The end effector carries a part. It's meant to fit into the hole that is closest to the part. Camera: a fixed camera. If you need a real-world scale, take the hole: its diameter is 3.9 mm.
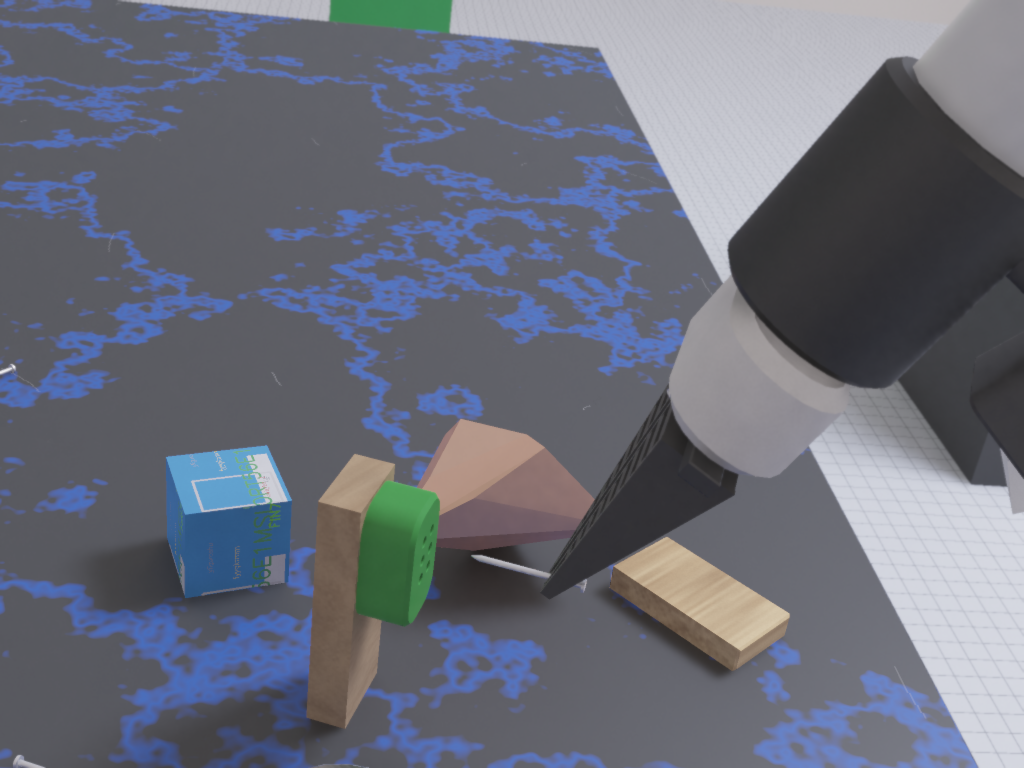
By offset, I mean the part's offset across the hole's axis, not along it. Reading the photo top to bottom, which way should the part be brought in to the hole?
Toward the bottom
